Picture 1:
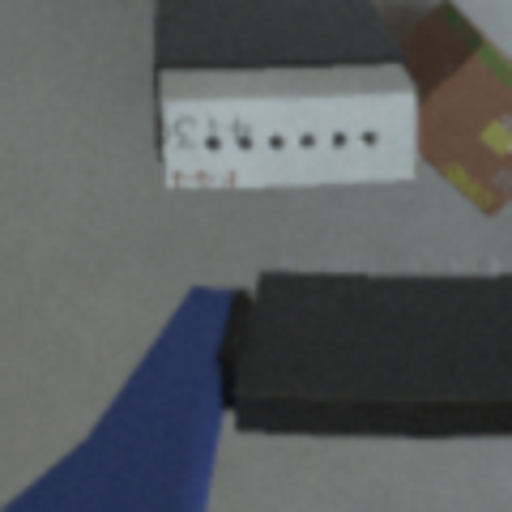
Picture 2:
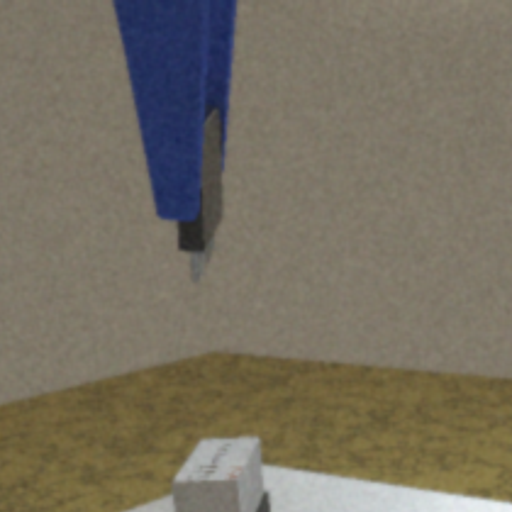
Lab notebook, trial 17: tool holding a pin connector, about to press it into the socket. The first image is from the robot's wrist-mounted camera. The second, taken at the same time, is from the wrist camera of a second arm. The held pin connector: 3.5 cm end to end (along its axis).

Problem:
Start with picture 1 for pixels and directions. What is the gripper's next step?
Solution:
Swing the pin connector's rear end 12° right, pivoting on its leading end. Move the pin connector 7.7 mm left and 2.2 mm towards the camera. Then guide it straight in.
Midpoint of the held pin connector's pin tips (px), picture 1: (389, 262)
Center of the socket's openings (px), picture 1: (290, 142)
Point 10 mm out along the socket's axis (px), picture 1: (297, 164)
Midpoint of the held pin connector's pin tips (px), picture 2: (203, 265)
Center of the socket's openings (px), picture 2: (217, 458)
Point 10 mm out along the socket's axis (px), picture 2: (213, 419)
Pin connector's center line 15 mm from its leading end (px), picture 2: (200, 203)
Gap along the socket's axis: 47.0 mm
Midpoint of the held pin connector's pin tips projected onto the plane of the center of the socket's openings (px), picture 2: (222, 450)
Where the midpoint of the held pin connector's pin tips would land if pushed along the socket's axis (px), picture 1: (340, 140)
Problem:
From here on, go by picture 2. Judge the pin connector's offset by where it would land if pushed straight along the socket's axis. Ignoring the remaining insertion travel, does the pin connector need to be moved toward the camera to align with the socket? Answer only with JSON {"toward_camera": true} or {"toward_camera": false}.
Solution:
{"toward_camera": true}
